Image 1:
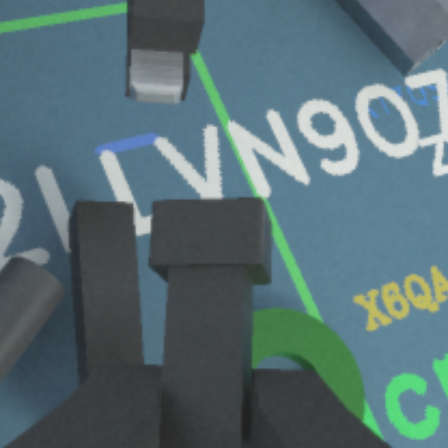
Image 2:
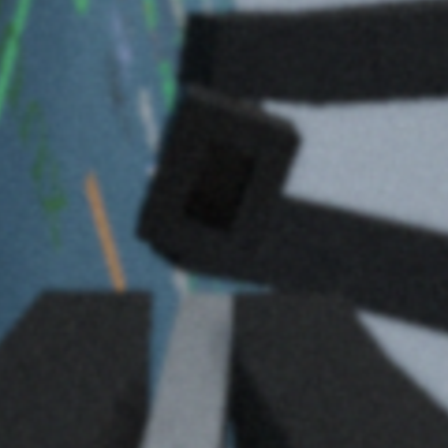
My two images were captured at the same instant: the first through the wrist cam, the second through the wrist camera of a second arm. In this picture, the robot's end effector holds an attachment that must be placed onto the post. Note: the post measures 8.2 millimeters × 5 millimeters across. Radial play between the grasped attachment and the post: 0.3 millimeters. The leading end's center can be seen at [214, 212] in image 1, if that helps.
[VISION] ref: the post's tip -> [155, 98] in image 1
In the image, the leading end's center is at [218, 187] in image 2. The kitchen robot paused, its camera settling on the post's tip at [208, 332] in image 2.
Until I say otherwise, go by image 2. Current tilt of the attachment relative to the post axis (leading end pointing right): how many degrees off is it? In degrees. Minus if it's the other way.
+4.2
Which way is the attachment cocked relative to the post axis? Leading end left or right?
Right
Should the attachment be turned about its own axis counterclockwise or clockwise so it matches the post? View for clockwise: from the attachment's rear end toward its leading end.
Clockwise
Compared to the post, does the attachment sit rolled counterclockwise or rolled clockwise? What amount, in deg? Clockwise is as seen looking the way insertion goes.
18.9° counterclockwise
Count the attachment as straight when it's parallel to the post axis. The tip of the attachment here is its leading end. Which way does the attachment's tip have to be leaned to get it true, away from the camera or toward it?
Away
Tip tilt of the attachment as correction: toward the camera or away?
As correction, the tip should be tilted 2.4° away from the camera.
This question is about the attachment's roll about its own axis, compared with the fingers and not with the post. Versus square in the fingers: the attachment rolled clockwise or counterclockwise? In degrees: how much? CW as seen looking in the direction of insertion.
10.7° counterclockwise
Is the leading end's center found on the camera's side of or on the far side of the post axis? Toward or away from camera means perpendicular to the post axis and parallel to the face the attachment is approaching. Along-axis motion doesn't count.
Camera's side
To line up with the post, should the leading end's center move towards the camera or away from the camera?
Away
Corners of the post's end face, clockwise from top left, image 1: [137, 92], [175, 95], [173, 104], [136, 101]
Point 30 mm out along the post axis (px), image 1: [152, 273]
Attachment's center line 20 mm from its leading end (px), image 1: [210, 338]
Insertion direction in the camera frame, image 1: [0.00, -0.95, 0.30]
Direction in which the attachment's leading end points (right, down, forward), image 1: [0.04, -0.97, 0.23]
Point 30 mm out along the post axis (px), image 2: [222, 247]
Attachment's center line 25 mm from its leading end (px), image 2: [212, 149]
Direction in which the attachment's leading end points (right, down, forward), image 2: [0.01, 0.14, -0.99]
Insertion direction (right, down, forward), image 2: [-0.07, 0.16, -0.98]
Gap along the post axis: 19.6 mm
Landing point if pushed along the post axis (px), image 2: [209, 234]
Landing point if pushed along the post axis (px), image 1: [213, 102]
